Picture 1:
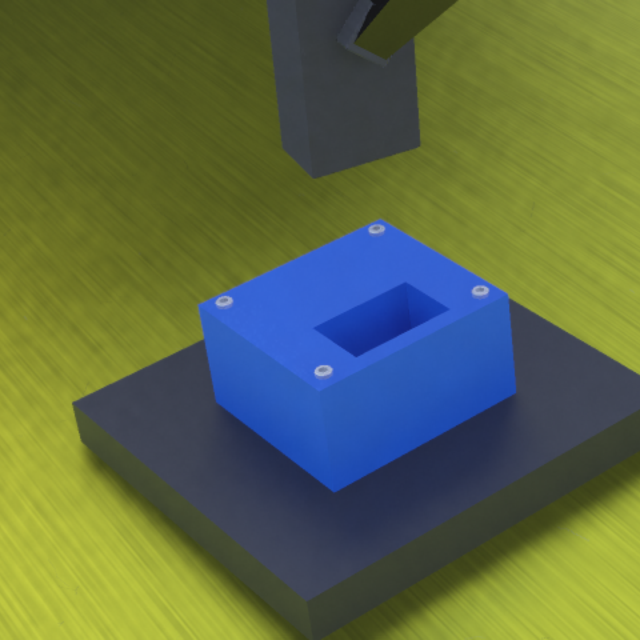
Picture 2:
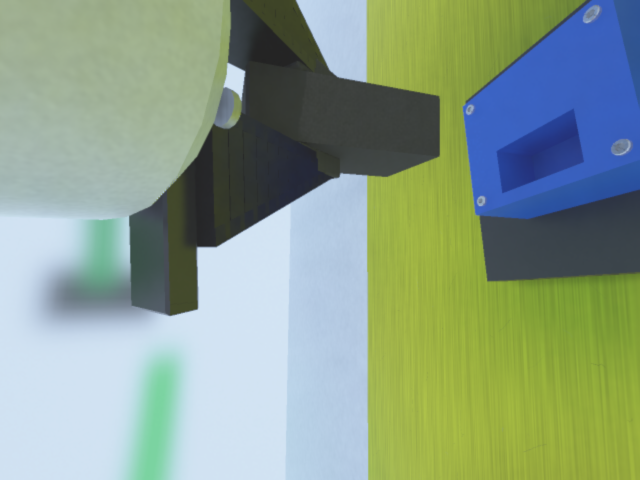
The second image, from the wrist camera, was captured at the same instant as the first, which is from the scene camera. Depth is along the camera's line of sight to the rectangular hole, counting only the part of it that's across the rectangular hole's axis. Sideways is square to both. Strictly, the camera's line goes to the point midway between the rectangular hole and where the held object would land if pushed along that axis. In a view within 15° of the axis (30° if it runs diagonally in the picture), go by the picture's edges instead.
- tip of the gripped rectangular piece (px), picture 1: [351, 149]
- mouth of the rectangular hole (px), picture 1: [381, 318]
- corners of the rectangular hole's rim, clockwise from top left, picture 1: [312, 327], [405, 281], [450, 309], [356, 357]
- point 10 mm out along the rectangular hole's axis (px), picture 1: [377, 288]
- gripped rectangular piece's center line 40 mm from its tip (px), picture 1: [339, 9]
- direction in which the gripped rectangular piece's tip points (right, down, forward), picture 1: [0.04, 0.83, 0.56]
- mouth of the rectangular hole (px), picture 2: [533, 155]
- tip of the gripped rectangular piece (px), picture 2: [411, 142]
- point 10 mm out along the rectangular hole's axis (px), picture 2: [514, 152]
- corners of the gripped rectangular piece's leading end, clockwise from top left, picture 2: [390, 132], [439, 100], [439, 154], [390, 174]
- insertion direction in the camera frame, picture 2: [0.96, 0.04, 0.28]
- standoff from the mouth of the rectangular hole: 54.4 mm
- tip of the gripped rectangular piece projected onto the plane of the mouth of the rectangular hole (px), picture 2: [527, 159]
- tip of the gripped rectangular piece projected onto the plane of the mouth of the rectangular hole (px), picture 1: [373, 323]
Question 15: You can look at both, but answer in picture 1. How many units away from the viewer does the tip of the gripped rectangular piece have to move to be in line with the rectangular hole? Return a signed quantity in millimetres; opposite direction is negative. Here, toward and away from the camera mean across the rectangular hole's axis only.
1.7
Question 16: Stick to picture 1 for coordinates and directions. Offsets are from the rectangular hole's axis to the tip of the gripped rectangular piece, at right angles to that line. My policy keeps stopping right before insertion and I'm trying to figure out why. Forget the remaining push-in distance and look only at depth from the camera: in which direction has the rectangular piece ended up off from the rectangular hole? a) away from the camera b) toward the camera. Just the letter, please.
b
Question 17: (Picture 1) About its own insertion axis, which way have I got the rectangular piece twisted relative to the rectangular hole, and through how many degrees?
Clockwise, through 10 degrees.
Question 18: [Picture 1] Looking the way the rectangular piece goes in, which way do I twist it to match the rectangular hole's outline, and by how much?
Counterclockwise, 10°
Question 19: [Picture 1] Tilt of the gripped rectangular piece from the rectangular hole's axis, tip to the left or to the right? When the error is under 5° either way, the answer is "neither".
neither
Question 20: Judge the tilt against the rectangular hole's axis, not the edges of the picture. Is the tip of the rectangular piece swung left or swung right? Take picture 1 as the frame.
It's swung left.
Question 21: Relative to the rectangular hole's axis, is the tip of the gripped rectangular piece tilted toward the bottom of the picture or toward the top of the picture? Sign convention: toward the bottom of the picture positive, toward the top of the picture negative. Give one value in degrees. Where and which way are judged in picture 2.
-1
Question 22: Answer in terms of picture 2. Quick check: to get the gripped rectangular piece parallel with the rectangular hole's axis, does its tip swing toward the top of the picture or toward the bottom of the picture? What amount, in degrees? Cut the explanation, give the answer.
down, 1°
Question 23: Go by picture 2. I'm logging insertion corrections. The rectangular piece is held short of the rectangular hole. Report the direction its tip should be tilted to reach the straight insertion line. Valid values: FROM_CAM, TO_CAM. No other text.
TO_CAM
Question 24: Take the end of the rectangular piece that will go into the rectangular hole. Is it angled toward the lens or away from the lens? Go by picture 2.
Away from the lens
